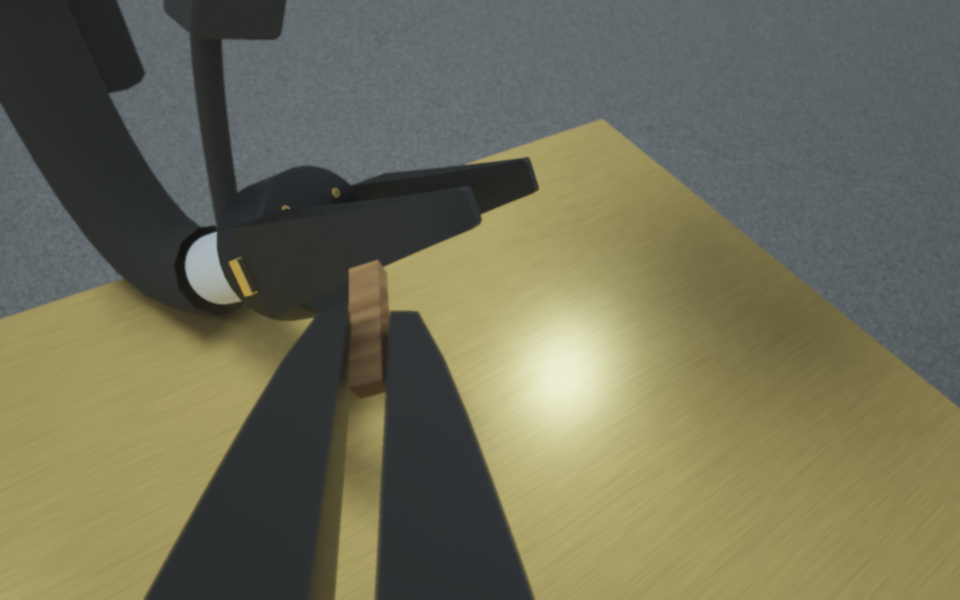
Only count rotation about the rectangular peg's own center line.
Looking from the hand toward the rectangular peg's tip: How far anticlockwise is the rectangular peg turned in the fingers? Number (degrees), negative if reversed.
22
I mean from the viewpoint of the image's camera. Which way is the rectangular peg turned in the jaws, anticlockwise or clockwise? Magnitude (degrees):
Anticlockwise, 22°
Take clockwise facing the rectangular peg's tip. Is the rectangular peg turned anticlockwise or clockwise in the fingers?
Clockwise
